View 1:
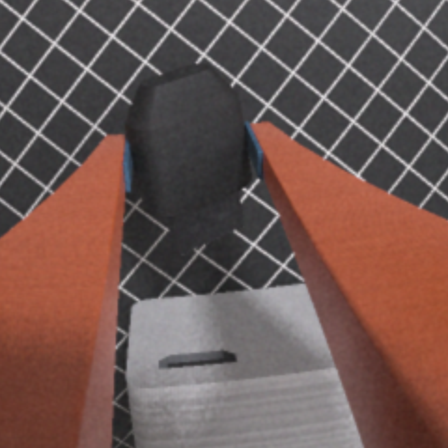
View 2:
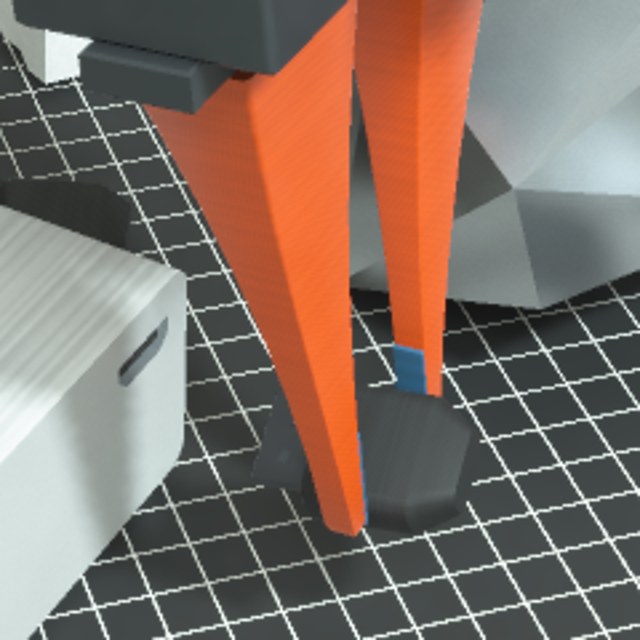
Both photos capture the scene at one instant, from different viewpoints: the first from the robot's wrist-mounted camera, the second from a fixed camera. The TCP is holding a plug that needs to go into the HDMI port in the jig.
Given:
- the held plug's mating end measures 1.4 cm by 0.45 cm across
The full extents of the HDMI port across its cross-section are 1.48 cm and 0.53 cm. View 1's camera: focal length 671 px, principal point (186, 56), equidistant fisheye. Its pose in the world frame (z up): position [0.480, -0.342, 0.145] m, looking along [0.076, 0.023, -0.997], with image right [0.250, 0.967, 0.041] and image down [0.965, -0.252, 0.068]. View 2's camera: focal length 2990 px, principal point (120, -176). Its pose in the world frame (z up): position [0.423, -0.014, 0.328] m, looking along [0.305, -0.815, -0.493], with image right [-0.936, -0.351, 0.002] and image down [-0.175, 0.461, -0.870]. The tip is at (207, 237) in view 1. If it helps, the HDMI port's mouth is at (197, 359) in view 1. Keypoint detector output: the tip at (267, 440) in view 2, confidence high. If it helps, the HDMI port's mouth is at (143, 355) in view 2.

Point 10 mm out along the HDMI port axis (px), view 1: (193, 313)
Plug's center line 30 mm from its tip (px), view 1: (177, 83)
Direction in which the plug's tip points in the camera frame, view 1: [0.18, 0.95, 0.25]
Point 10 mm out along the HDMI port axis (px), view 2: (200, 377)
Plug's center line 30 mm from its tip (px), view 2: (457, 469)
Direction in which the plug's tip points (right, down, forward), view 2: [-0.90, -0.05, 0.44]
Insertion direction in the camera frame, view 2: [-0.86, -0.25, 0.44]
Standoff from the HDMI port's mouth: 23.5 mm
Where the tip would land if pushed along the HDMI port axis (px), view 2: (131, 388)
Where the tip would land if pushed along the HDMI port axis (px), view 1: (215, 348)

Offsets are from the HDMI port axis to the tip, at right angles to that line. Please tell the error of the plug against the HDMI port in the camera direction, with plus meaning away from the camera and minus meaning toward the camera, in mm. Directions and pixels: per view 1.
+3.8 mm

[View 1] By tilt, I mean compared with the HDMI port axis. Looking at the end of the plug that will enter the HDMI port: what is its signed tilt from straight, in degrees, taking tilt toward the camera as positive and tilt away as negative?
-10°

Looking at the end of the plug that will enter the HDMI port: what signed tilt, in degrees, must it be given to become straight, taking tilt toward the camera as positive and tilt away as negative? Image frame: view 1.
10°

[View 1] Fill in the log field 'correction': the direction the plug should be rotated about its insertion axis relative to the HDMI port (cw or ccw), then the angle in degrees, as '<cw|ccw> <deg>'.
cw 26

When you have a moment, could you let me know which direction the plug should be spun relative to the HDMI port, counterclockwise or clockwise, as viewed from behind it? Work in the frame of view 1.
Clockwise

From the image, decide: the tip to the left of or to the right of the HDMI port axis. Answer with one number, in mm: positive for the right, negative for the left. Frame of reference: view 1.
3.6

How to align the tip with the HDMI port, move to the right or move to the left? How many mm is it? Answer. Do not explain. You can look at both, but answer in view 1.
Left, 3.6 mm

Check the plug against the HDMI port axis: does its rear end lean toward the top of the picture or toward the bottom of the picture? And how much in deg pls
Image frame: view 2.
Up, 11°
